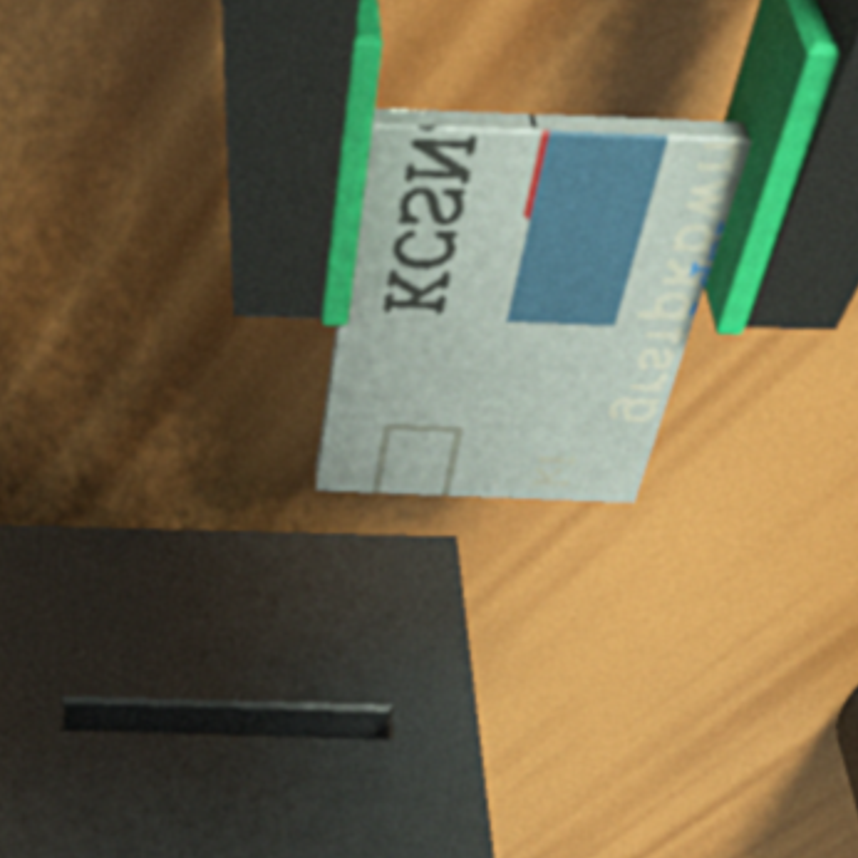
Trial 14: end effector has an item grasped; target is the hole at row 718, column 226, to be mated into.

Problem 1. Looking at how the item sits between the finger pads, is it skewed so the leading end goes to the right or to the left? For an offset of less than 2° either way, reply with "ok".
ok
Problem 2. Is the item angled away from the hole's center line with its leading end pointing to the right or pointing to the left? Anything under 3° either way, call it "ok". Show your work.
Leading end at [473, 488]
30 mm back along its center line: [551, 150]
If it were straight, that would be at [543, 160]
The difference has a component of 7.8 px to the right
At about 16.01 px/mm, that's 7.8 / 16.01 = 0.5 mm
Its rear end leans asin(0.5 / 30) = 1° that way, so its leading end points to the left
Final answer: ok
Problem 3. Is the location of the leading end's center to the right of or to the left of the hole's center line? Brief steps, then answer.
Leading end at [473, 488], hole at [226, 718]
Gap along the axis ≈ 10.4 mm
Pushed straight in, it lands at [454, 578]
Its miss has a component of 205.1 px to the right
Scale that way ≈ 12.94 px/mm
Offset = 205.1 / 12.94 = 15.9 mm
Final answer: right
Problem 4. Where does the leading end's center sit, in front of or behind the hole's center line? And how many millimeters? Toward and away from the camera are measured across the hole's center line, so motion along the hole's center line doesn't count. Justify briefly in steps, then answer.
Leading end at [473, 488], hole at [226, 718]
Gap along the axis ≈ 10.4 mm
Pushed straight in, it lands at [454, 578]
Its miss has a component of 172.1 px away from the viewer
Scale that way ≈ 9.94 px/mm
Offset = 172.1 / 9.94 = 17.3 mm
Final answer: 17.3 mm behind
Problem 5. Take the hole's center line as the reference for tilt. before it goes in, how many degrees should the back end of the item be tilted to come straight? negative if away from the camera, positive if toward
+2°
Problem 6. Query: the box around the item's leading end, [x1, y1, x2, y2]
[315, 472, 633, 504]
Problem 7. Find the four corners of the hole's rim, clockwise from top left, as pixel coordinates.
[64, 699], [388, 708], [390, 736], [62, 727]
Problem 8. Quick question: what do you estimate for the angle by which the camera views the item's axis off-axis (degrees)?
47
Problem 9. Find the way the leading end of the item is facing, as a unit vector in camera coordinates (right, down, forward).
[-0.02, 0.68, 0.73]
